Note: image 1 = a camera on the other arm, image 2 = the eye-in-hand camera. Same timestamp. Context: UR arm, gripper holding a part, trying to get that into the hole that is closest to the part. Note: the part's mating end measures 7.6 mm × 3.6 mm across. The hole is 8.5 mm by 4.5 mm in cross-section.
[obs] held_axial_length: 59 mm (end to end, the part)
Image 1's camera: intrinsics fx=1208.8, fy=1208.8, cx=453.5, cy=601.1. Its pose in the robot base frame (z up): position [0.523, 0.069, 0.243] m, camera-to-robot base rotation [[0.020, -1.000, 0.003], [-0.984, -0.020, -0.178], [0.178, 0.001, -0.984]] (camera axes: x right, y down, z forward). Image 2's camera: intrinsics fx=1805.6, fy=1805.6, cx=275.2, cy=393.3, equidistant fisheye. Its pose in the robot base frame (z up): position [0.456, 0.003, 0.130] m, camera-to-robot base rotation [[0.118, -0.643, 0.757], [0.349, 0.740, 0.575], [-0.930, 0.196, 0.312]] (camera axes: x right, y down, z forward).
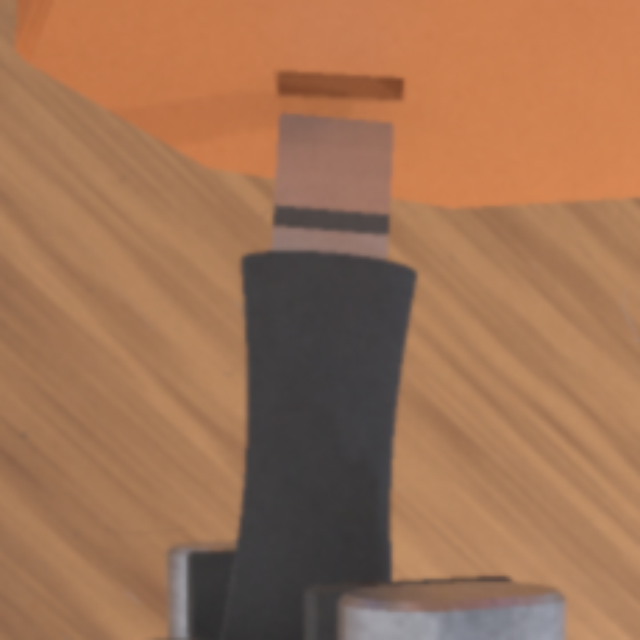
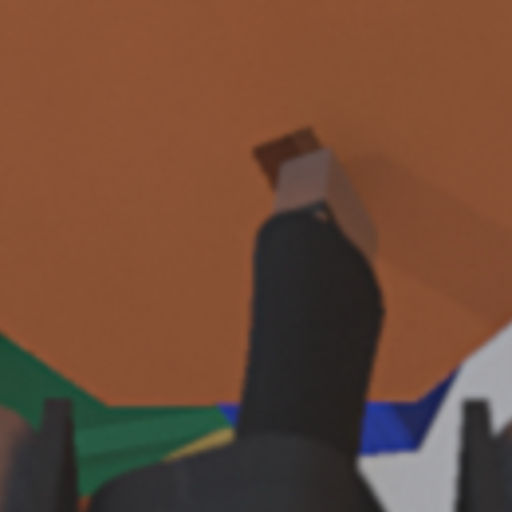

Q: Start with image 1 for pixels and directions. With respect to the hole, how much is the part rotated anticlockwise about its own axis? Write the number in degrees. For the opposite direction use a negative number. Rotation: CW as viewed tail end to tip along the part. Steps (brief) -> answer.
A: Across its tip, its midline runs from (280, 122) to (393, 132)
Matched to the hole, that would run from (280, 123) to (393, 132)
So it's rolled about 1° clockwise
=> -1
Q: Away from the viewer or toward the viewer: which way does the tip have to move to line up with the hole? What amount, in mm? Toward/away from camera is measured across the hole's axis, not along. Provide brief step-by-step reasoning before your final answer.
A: Image 1: tip at (337, 127), hole at (339, 87)
Image 2: tip at (330, 196), hole at (307, 187)
Let g be the gap along the axis, d the offset away from image 1's camera, and s the offset to the right in image 1
s ≈ -0.1 mm
In image 1 it looks 2.5 mm out along the axis: 0.94 g + 0.34 d = 2.5
In image 2 it looks 1.6 mm across the axis (right is positive): 0.88 d - 0.48 s = 1.6
Solving: g = 2.0 mm, d = 1.8 mm
=> toward, 1.8 mm
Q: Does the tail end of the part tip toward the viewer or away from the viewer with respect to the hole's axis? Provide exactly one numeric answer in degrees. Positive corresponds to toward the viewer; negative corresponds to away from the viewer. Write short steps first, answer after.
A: If it were straight, the part would be seen about 72° from end-on
It's seen about 69° from end-on
Its tail end leans 72 - 69 = 3° toward the viewer, so its tip points away from the viewer
=> 3
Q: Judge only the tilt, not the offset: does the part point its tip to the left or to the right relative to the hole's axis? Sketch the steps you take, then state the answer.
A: Tip at (337, 127)
20 mm back along its center line: (321, 422)
If it were straight, that would be at (330, 424)
The difference has a component of 8.7 px to the left
At about 14.73 px/mm, that's 8.7 / 14.73 = 0.6 mm
Its tail end leans asin(0.6 / 20) = 2° that way, so its tip points to the right
=> right
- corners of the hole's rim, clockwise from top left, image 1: (272, 70), (403, 78), (402, 102), (277, 95)
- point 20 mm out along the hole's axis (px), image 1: (331, 391)
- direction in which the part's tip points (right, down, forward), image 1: [0.05, -1.00, 0.00]
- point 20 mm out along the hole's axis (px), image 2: (291, 370)
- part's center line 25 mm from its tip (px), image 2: (297, 456)
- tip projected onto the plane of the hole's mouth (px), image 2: (332, 179)
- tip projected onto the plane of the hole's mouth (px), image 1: (338, 96)
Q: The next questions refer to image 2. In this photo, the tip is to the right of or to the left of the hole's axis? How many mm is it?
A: right, 1.6 mm
